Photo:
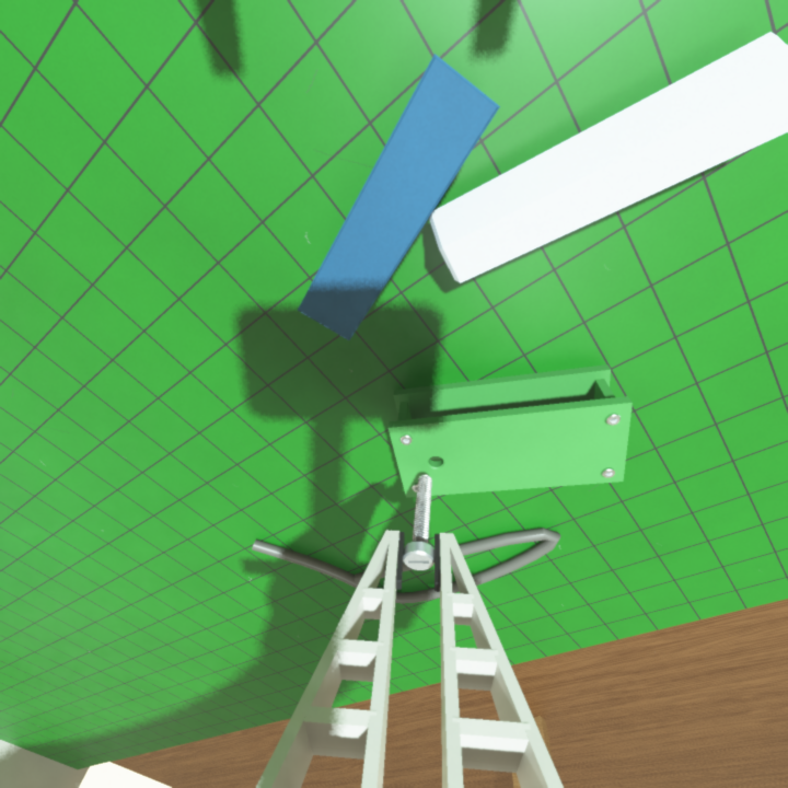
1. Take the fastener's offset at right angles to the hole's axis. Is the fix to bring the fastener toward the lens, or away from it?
Toward the lens, 4 mm.
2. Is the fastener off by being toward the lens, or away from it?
Away from the lens, 4 mm.
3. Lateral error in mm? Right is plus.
-4 mm
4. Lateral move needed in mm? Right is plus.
4 mm
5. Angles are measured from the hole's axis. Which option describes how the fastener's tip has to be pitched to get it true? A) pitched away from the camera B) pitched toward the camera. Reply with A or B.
A
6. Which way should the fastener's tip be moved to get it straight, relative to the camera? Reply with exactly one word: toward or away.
away
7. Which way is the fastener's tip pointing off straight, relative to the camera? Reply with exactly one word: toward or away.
toward
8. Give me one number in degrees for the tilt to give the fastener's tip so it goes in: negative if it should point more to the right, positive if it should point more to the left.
+2.0°
